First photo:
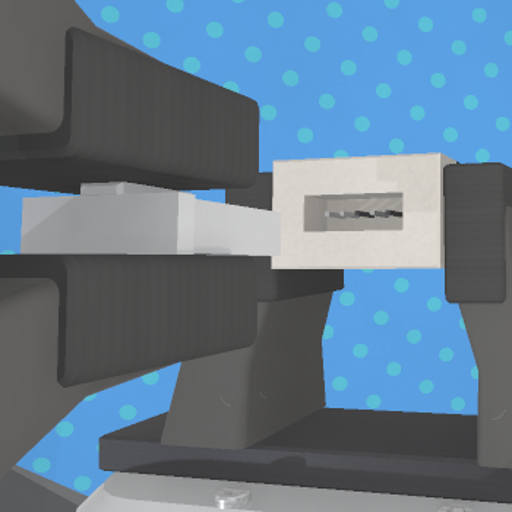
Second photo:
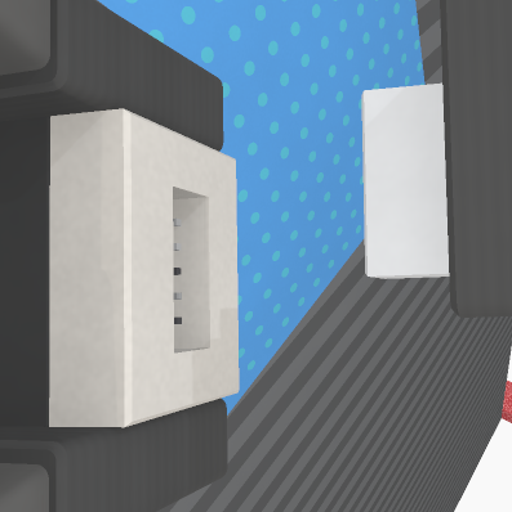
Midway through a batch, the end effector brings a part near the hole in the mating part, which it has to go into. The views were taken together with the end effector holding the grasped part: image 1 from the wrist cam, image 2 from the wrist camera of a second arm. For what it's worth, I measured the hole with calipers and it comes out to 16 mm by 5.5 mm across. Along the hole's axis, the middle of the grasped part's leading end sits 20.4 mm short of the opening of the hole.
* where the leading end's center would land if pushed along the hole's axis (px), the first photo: (315, 241)

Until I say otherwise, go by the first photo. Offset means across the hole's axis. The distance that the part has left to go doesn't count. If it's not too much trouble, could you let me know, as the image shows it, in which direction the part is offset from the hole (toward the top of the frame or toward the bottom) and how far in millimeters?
Toward the bottom of the frame, 4.9 mm

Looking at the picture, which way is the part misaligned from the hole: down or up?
Down

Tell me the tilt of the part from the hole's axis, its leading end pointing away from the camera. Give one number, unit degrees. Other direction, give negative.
+0.2
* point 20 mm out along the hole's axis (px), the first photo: (271, 198)
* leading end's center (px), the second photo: (371, 189)
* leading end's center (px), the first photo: (223, 235)

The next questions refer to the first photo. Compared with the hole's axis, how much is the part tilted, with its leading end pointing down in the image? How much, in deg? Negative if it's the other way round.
+0.7
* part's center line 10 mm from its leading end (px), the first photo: (156, 230)
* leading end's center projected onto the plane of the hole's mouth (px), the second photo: (162, 203)
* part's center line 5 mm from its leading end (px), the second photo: (427, 185)

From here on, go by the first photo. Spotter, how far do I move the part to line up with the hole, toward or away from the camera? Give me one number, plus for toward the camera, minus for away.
+5.5 mm

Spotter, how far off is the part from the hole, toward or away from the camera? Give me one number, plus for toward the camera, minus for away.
-5.5 mm
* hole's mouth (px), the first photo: (352, 212)
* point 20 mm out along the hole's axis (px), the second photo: (383, 261)
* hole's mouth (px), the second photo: (192, 270)

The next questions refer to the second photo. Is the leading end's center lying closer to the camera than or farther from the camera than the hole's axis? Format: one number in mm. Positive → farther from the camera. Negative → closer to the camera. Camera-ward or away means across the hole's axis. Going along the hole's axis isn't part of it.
-3.3

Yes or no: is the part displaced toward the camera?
Yes

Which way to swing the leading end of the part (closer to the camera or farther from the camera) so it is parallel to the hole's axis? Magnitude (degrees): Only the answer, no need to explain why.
0.7° farther
